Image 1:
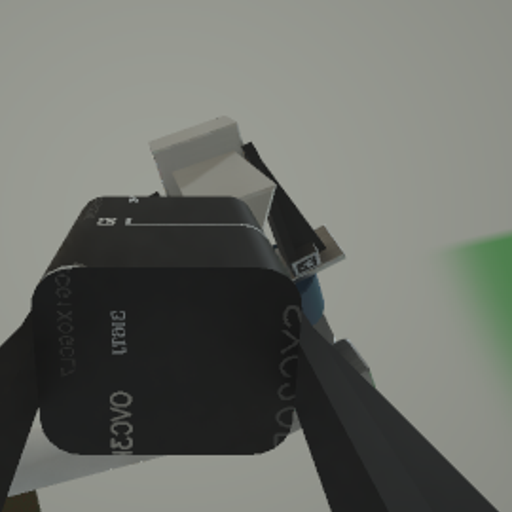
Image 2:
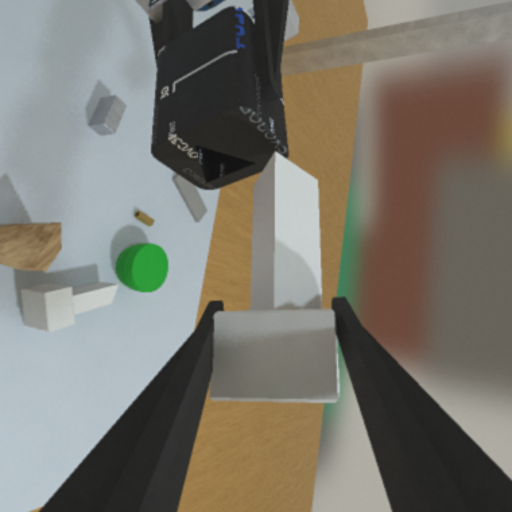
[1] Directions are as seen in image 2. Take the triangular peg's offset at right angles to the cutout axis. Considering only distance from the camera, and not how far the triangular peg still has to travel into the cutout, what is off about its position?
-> It is too close to the camera
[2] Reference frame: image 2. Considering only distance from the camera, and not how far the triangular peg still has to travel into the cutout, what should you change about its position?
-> Move it farther from the camera
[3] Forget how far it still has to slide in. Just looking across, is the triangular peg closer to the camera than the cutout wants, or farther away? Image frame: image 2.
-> closer
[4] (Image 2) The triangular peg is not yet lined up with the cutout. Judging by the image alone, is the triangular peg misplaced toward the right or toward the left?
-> Toward the right
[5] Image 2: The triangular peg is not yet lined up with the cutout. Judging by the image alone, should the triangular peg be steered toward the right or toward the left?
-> Toward the left
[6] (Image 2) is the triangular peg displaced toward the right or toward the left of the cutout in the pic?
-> toward the right
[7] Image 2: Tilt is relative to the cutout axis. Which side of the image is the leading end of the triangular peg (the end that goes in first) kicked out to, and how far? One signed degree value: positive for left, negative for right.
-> -4°
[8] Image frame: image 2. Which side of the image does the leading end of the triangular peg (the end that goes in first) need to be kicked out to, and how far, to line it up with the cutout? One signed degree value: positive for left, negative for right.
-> 4°
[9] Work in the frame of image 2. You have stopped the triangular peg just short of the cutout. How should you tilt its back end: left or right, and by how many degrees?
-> Right, 4°
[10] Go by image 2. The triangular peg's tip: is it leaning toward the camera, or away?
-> toward
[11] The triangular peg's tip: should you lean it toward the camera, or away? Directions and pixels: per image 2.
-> away
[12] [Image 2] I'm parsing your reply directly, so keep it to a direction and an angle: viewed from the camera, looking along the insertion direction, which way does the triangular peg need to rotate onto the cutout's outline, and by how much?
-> counterclockwise 18°
